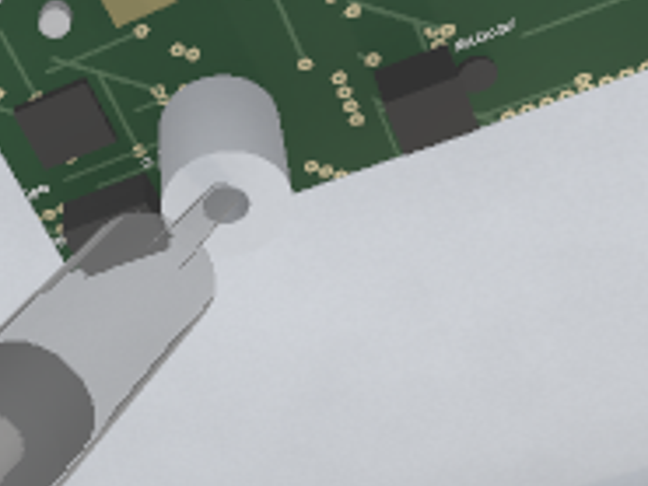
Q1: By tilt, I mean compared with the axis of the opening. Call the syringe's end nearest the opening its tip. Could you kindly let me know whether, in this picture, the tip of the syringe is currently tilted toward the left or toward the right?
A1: The tip is tilted toward the right.
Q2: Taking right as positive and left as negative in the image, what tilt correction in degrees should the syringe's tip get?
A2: -22.0°
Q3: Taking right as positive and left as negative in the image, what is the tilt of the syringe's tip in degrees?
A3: 22.0°
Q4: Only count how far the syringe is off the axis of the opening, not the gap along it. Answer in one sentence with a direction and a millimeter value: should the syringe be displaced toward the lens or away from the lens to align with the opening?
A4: It should be displaced 2 mm away from the lens.
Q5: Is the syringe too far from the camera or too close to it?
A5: Too close to the camera, by 2 mm.
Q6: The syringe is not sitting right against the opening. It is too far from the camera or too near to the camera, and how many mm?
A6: Too near to the camera, by 2 mm.
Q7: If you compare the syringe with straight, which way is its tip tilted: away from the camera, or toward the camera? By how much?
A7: Away from the camera, 10.8 degrees
